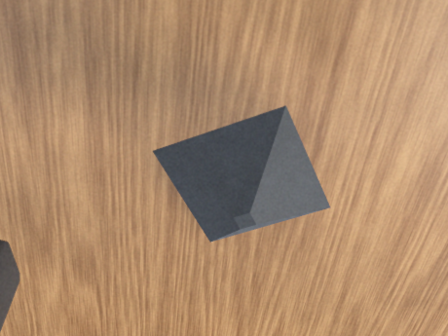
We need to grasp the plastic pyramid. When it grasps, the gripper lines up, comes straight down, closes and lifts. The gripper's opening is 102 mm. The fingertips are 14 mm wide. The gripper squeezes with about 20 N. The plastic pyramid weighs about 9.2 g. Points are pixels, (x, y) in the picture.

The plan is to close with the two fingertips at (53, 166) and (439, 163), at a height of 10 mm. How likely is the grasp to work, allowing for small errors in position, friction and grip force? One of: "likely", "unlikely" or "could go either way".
unlikely
